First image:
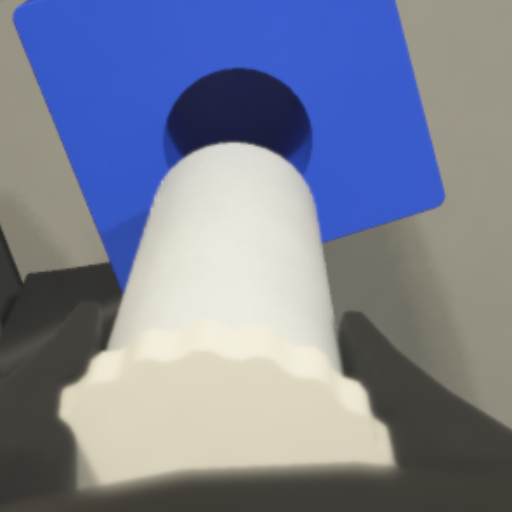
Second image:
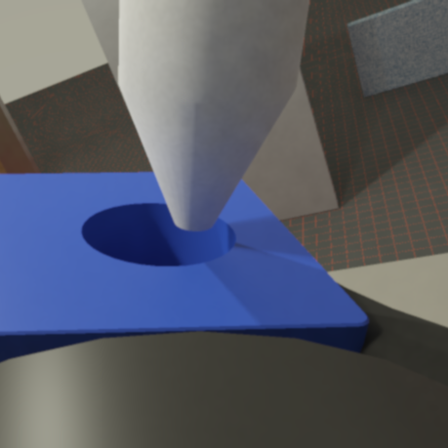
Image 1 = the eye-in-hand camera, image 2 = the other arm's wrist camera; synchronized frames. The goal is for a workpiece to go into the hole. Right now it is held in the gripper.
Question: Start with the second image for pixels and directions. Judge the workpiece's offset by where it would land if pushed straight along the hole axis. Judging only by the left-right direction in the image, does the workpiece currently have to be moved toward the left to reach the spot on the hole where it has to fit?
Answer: Yes

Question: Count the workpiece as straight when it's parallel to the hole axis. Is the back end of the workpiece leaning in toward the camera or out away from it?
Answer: toward

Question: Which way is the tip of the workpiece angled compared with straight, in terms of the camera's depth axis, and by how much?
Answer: Away from the camera, 2°

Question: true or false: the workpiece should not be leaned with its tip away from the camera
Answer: true

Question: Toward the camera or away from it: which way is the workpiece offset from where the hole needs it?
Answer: Toward
